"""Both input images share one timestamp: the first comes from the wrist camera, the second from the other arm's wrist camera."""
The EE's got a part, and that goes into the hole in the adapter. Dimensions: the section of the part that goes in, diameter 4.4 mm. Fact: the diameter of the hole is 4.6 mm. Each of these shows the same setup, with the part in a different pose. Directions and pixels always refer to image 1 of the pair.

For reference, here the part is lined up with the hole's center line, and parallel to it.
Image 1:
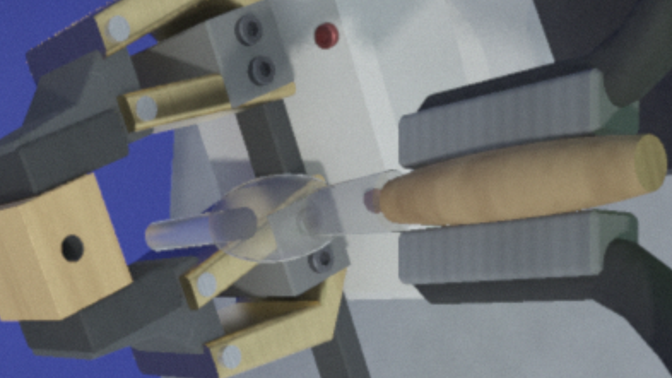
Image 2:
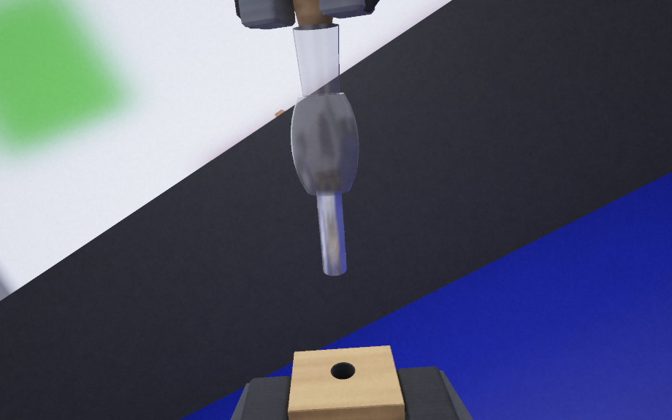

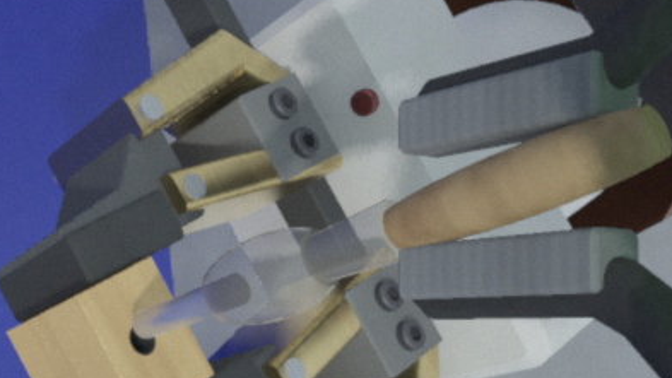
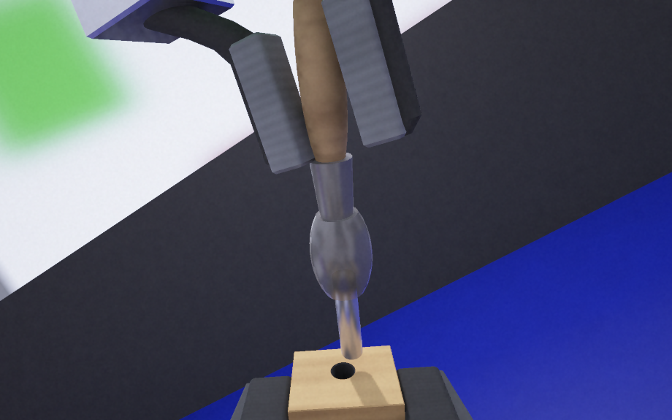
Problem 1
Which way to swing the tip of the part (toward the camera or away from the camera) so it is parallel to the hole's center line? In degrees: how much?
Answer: 5 degrees away

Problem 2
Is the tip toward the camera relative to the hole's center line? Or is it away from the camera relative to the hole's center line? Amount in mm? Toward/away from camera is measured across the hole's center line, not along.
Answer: 1.6 mm toward

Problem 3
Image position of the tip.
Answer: (143, 325)

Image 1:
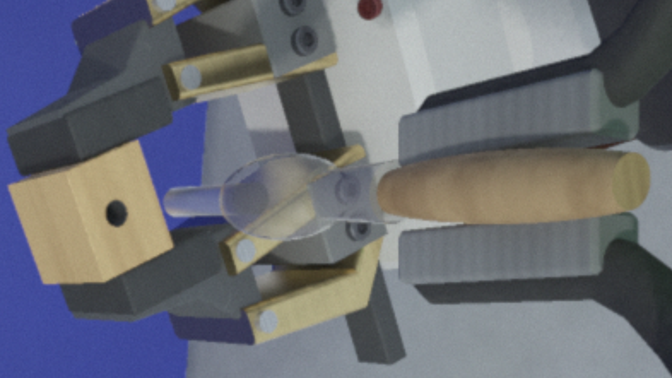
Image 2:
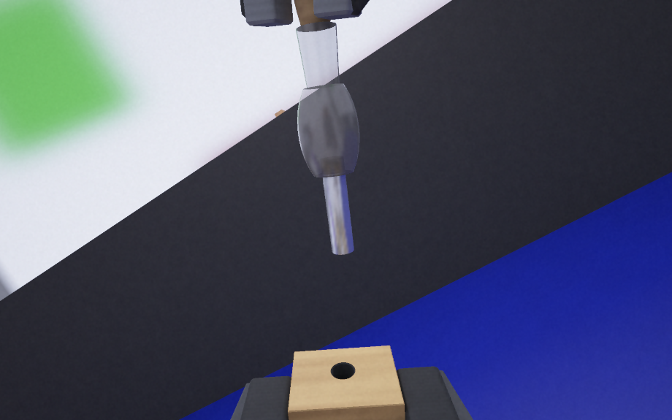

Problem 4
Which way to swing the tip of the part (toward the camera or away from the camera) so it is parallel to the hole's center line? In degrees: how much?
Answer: 4 degrees toward

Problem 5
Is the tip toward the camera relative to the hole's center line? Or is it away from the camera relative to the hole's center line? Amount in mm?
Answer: 6.1 mm toward

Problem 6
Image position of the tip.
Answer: (174, 202)

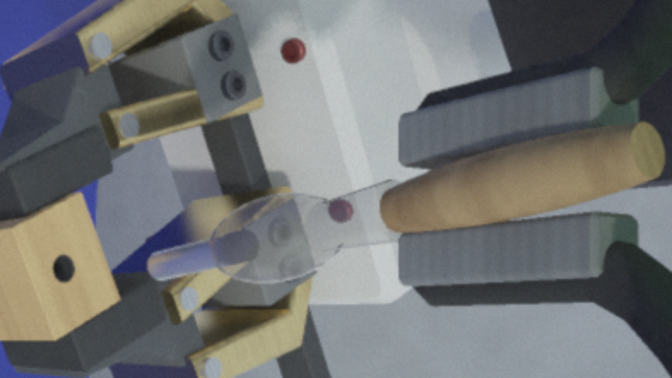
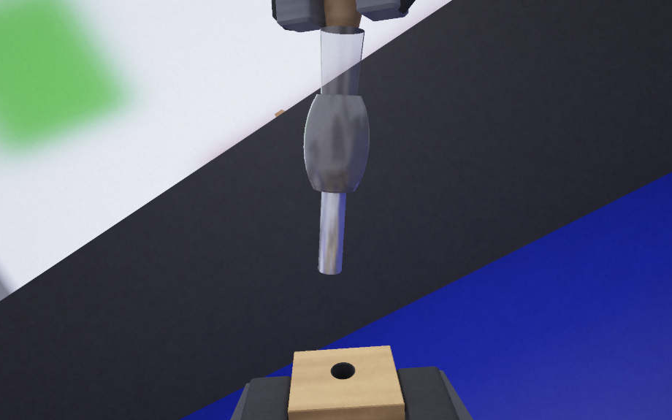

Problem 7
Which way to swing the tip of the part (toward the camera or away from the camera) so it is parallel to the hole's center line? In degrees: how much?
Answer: 6 degrees toward

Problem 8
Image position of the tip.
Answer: (158, 266)

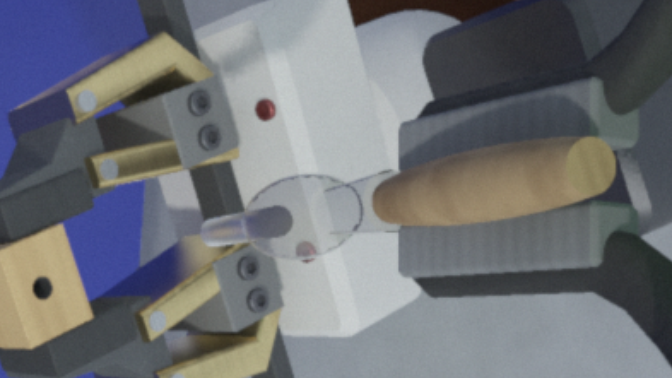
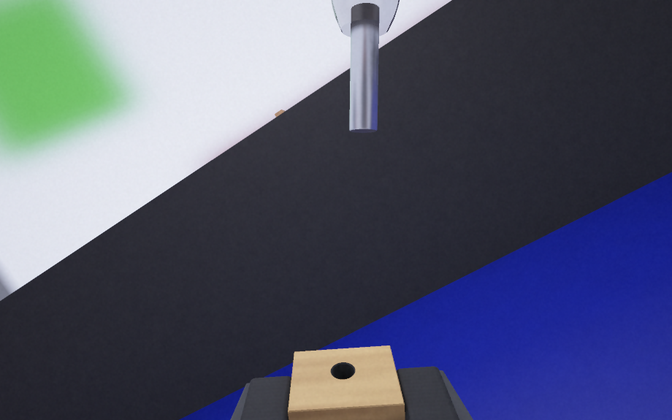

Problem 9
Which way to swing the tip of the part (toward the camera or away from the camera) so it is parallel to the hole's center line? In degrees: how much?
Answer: 16 degrees toward

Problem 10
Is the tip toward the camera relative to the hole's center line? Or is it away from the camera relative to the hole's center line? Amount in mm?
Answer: 0.9 mm away

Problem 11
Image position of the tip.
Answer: (212, 232)

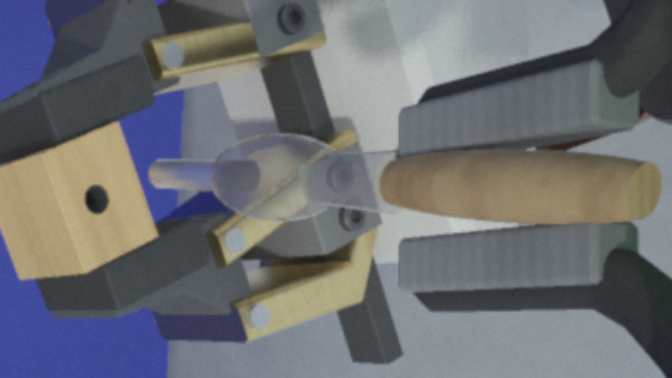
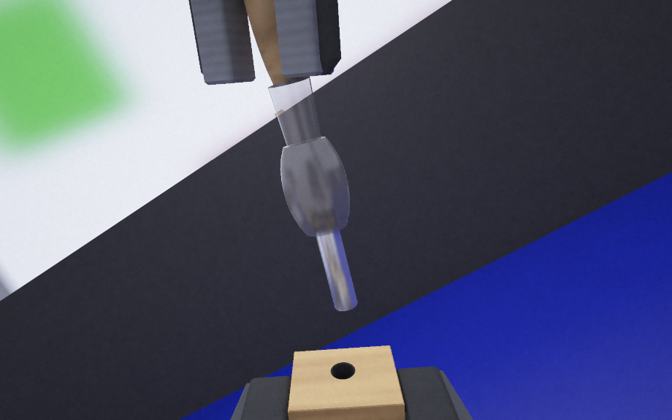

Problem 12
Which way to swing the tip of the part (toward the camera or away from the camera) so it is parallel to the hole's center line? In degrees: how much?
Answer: 3 degrees toward

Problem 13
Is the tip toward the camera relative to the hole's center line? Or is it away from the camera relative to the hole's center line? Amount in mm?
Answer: 0.8 mm away

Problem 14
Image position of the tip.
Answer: (159, 173)
